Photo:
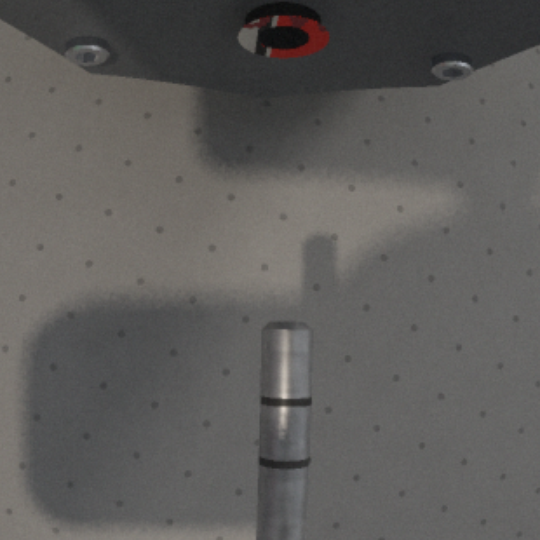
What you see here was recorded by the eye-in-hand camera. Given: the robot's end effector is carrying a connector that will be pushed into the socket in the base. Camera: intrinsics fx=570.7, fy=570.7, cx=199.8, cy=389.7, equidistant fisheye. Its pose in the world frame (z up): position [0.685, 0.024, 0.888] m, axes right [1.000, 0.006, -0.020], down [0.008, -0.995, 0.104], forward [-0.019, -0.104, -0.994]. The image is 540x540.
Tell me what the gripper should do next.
It's lined up and straight, so push it straight in.

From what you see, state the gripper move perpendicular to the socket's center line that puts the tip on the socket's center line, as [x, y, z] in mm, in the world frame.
[0.1, 0.0, 0.1]

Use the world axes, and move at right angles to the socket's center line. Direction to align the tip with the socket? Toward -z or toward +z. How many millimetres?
0 mm

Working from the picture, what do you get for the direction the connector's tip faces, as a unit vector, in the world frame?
[0.00, 1.00, 0.00]

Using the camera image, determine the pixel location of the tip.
[287, 321]

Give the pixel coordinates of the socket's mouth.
[283, 37]

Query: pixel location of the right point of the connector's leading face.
[305, 322]

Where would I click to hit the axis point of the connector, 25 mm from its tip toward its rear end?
[281, 520]

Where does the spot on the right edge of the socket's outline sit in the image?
[309, 37]

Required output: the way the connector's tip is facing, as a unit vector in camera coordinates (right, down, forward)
[0.01, -0.99, -0.11]

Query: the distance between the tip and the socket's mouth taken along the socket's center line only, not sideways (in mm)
38 mm

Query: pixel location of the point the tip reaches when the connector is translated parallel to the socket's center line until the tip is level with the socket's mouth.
[282, 38]
